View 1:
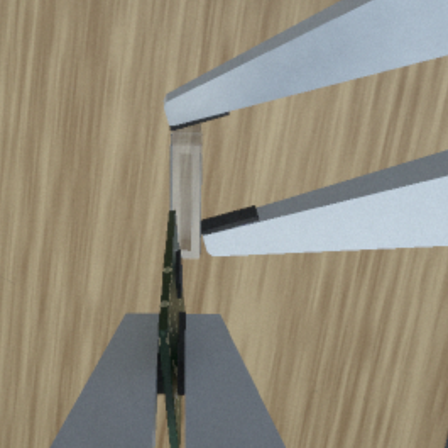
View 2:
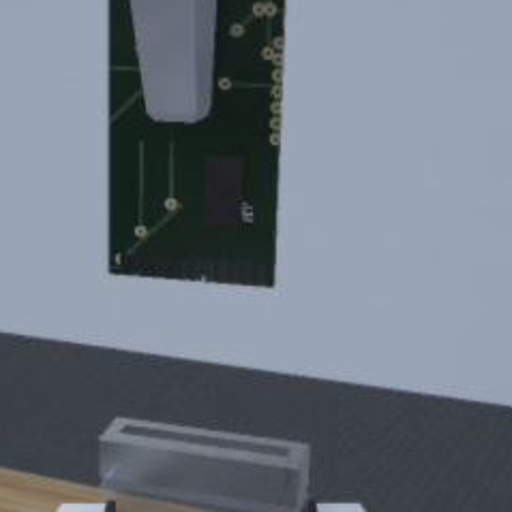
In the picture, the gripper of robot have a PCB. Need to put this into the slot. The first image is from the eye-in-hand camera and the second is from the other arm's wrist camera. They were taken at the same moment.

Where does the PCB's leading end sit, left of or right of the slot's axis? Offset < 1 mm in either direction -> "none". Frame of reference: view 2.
Left
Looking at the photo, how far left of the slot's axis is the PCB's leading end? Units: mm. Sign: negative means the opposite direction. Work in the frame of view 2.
2.2
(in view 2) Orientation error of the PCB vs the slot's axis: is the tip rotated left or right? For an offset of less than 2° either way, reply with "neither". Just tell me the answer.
neither
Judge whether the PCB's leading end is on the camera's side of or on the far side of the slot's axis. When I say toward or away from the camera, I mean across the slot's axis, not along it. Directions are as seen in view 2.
Far side
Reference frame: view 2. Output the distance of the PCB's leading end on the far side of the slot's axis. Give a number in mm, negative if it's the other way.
2.6
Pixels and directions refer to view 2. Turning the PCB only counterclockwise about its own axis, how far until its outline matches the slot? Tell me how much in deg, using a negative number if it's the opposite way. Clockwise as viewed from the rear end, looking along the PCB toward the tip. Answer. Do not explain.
-5.2
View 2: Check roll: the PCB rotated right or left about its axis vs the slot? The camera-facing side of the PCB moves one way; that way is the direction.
Right
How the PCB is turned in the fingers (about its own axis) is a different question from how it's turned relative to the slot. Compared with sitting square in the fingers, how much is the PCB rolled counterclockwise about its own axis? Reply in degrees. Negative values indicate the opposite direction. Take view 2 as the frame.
5.2
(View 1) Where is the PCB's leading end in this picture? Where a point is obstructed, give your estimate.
x=177, y=261
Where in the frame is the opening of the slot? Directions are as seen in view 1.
x=185, y=202
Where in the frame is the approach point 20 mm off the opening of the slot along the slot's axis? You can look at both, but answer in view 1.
x=185, y=238
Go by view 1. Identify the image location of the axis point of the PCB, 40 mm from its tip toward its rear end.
x=170, y=364
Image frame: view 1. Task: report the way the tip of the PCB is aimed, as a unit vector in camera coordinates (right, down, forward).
[0.02, -0.23, 0.97]
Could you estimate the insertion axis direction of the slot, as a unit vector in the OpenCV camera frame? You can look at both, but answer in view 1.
[0.00, -0.24, 0.97]
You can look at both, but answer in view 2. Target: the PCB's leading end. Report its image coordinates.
x=190, y=279
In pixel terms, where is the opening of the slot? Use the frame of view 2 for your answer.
x=203, y=440
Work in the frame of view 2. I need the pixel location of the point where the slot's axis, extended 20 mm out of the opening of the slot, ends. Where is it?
x=204, y=323
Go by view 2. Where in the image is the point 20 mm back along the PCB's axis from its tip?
x=193, y=155
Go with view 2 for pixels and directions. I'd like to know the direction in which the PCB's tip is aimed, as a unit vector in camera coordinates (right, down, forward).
[-0.03, 0.97, 0.23]
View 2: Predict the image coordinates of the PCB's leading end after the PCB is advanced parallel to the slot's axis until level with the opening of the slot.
x=190, y=433
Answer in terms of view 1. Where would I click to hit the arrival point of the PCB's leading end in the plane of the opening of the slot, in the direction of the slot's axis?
x=179, y=212
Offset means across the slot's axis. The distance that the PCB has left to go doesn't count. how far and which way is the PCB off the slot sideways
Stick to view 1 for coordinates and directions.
1.7 mm left
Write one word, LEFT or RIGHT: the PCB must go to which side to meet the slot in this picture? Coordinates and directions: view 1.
RIGHT
